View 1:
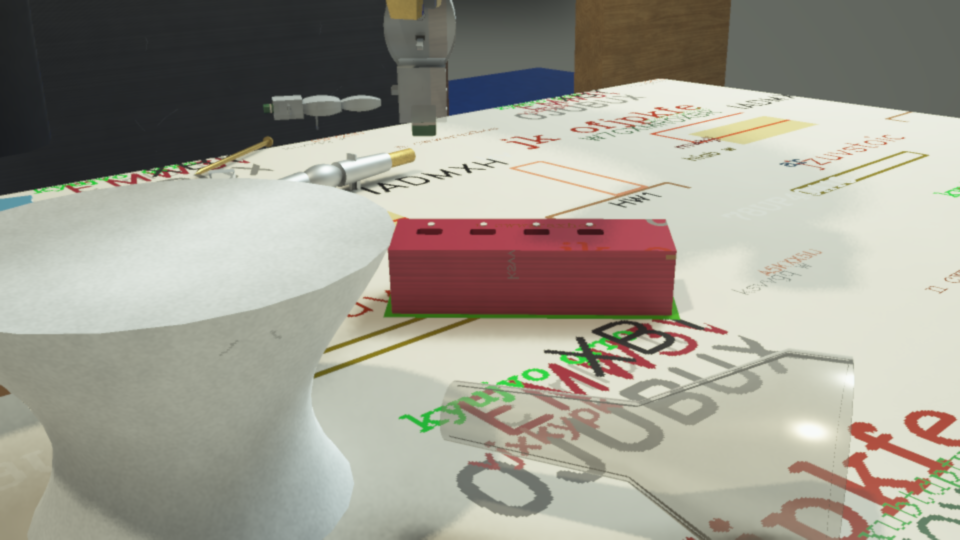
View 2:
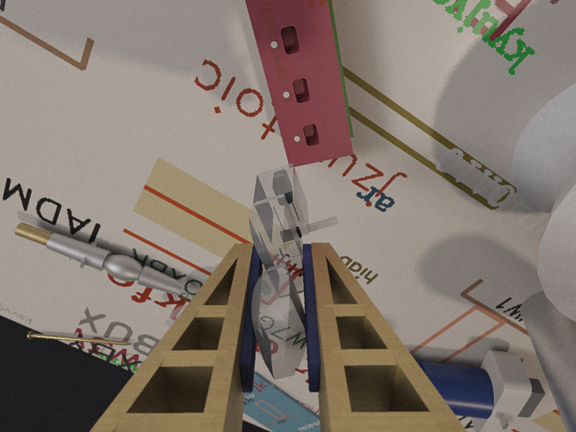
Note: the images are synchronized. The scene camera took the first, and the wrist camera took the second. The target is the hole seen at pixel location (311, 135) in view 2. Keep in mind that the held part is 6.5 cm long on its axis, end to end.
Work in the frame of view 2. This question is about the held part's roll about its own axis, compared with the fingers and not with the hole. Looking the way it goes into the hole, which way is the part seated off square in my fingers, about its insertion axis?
Counterclockwise
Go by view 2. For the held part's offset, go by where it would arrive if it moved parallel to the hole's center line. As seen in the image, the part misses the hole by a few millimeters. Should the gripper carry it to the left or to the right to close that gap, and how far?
To the right, 9.2 mm
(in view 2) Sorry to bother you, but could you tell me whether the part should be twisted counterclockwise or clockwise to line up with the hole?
Clockwise
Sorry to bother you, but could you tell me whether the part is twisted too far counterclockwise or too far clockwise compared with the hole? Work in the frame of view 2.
Counterclockwise
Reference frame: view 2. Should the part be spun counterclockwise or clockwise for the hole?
Clockwise
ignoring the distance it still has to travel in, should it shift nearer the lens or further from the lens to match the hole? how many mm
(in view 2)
nearer the lens, 3.4 mm
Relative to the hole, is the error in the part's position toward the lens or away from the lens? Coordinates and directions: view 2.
Away from the lens
